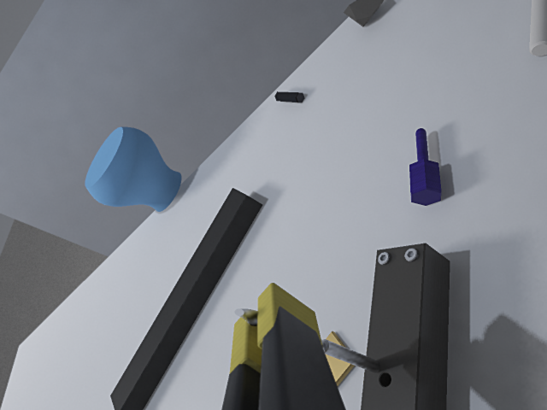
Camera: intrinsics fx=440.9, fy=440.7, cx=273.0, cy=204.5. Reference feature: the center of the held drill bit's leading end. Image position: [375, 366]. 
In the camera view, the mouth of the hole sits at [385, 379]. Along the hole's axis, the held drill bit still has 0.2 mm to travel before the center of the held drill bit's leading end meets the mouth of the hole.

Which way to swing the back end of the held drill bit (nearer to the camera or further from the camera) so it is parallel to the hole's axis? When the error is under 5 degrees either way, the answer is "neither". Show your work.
Leading end at [375, 366]
50 mm back along its center line: [290, 332]
If it were straight, that would be at [290, 332]
The difference has a component of 0.0 px further from the camera
At about 2.03 px/mm, that's 0.0 / 2.03 = 0.0 mm
Its back end leans asin(0.0 / 50) = 0° that way
Answer: neither
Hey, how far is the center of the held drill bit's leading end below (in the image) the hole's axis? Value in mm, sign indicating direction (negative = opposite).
-3.3
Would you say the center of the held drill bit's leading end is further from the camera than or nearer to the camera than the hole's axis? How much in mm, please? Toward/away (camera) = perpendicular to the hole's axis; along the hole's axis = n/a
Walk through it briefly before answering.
Leading end at [375, 366], hole at [385, 379]
Gap along the axis ≈ 0.2 mm
Pushed straight in, it lands at [375, 366]
Its miss has a component of 12.4 px further from the camera
Scale that way ≈ 2.18 px/mm
Offset = 12.4 / 2.18 = 5.7 mm
Answer: further, 5.7 mm
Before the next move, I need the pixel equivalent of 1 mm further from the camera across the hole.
2.2
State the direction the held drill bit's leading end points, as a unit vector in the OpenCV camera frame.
[0.71, 0.43, 0.56]
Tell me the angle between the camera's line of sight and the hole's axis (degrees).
35 degrees
